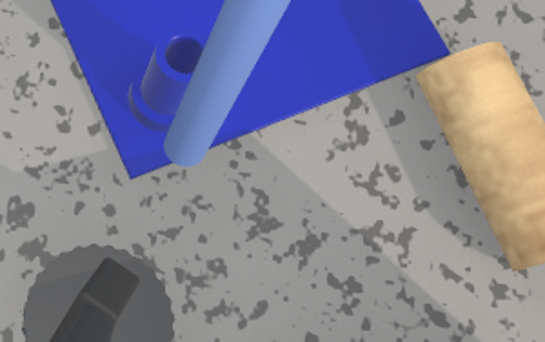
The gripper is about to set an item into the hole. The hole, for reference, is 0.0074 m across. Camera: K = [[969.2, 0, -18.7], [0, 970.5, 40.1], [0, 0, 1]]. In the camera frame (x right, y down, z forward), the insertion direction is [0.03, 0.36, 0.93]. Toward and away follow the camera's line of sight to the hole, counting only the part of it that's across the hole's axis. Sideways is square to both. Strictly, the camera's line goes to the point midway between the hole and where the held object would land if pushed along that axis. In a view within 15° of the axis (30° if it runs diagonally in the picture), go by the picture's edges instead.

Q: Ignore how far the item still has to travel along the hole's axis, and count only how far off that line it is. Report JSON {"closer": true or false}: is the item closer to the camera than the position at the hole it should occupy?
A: {"closer": true}
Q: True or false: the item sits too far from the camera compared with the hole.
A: False
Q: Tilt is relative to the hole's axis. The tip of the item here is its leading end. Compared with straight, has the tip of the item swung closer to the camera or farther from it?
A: closer
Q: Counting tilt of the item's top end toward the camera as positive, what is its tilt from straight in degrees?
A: -6°
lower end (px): [184, 147]
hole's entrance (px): [185, 54]
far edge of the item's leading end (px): [194, 130]
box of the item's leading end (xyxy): [163, 127, 205, 166]
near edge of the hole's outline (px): [176, 70]
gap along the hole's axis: 12.6 mm
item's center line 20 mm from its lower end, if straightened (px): [207, 113]
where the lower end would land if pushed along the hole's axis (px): [173, 164]
